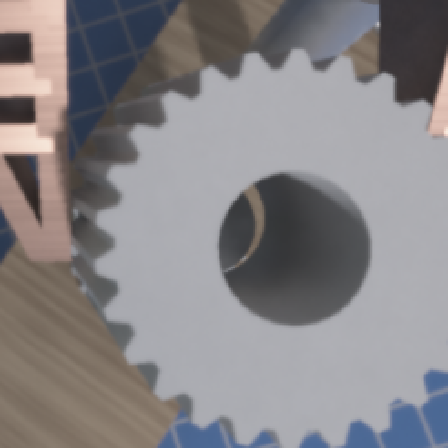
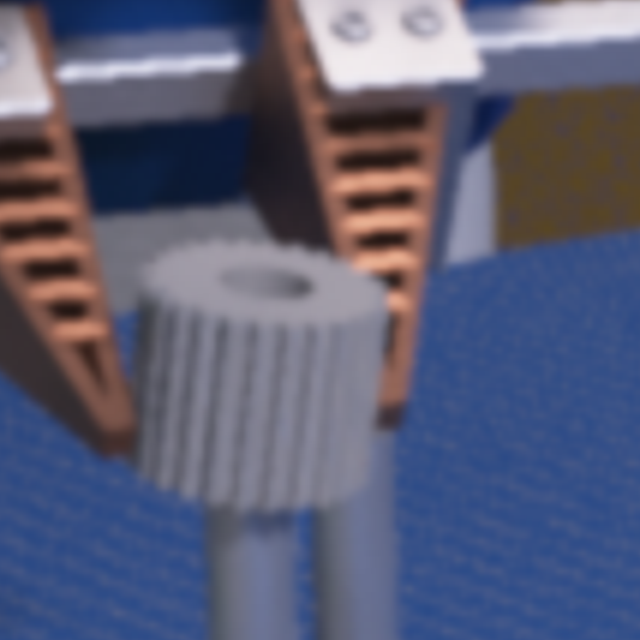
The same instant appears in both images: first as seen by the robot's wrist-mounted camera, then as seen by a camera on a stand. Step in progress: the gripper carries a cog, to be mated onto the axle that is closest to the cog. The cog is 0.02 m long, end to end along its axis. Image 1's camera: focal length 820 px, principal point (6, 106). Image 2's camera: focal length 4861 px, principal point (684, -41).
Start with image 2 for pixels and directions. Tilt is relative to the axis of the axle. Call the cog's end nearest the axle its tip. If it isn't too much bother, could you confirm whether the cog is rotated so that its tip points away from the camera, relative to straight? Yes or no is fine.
Yes
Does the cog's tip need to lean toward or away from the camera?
It needs to lean toward the camera.
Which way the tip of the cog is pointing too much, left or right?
It points too much to the left.
